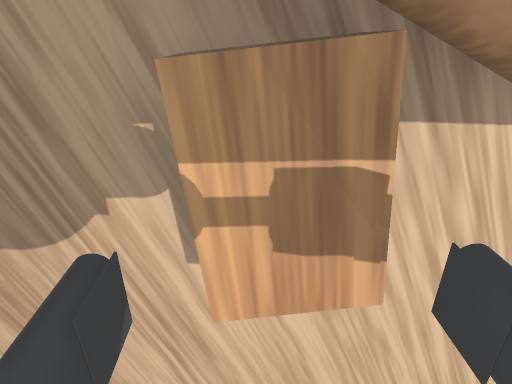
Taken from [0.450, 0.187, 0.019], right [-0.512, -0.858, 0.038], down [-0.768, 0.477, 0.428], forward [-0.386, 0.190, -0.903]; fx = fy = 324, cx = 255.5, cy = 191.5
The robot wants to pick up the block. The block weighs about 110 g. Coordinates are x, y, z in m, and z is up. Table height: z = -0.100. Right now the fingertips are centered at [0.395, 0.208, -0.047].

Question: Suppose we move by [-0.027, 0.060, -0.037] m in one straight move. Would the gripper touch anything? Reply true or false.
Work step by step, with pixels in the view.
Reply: Path of the gripper's tip: [285, 283] to [183, 324]
Height above the table: 0.053 m to 0.016 m
After 0.042 m, a finger hits the block at [337, 282].
Answer: true

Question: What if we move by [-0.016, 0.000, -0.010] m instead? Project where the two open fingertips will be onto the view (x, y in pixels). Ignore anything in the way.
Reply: [170, 298] and [437, 290]
